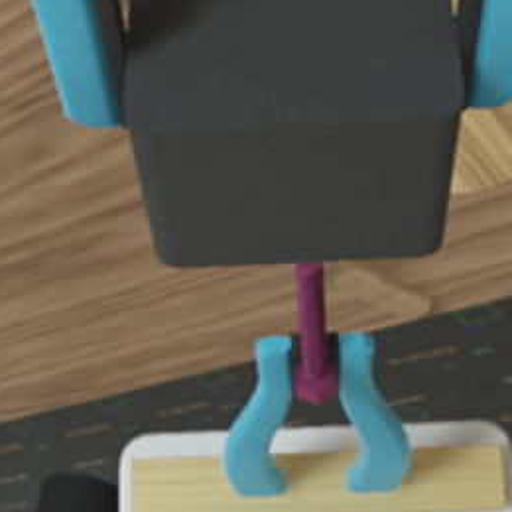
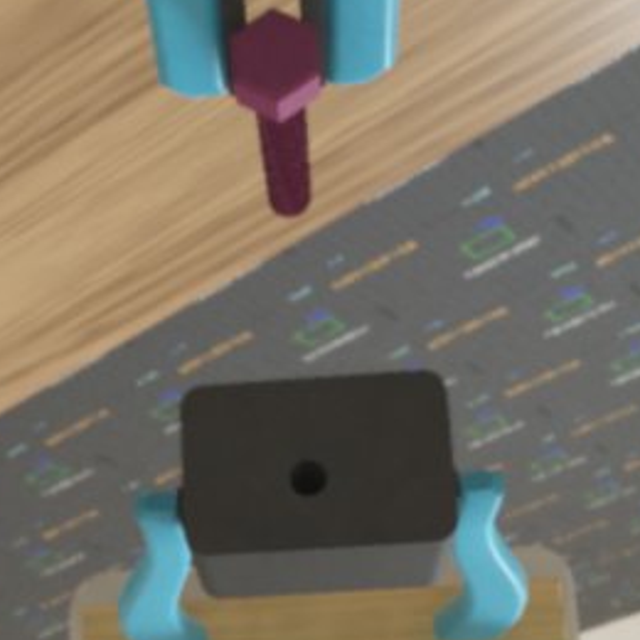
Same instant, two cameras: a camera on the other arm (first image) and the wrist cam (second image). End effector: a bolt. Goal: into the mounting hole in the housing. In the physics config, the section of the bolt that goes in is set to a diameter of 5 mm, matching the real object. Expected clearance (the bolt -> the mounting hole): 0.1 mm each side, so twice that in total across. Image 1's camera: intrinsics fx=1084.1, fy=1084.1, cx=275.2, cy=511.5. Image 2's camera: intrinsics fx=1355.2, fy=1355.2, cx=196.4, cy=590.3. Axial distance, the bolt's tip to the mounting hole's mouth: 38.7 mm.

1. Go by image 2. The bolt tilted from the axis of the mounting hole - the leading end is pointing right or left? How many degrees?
right, 1.2°
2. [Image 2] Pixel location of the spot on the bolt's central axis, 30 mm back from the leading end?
(276, 71)
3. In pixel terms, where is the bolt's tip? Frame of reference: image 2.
(290, 198)
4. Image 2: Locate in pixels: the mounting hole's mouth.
(308, 478)
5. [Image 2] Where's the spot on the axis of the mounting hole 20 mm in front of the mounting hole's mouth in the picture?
(305, 424)
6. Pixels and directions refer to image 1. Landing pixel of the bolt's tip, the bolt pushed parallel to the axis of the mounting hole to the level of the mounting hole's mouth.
(304, 87)
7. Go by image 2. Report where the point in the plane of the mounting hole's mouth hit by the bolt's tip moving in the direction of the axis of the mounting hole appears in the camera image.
(297, 344)
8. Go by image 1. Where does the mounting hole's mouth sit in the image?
(306, 200)
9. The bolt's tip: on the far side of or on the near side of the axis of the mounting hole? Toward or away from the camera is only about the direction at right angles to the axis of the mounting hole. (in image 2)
far side
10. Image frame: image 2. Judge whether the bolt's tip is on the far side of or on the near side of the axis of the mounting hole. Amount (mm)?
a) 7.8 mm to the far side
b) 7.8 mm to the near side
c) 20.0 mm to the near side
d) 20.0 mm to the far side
d
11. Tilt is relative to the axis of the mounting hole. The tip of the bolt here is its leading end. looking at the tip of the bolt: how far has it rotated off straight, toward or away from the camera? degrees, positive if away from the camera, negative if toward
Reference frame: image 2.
+8.9°
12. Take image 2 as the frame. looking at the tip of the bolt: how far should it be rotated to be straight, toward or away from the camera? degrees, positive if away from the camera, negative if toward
-8.9°
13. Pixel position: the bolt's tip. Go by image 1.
(308, 262)
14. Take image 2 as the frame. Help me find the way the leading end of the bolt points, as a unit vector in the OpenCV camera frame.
[0.11, 0.10, 0.99]
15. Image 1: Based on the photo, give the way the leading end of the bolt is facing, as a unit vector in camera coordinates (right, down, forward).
[-0.07, -0.55, -0.83]
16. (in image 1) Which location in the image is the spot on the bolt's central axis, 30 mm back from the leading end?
(315, 376)
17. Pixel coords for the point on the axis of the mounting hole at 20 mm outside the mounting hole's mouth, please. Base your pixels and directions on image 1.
(309, 292)
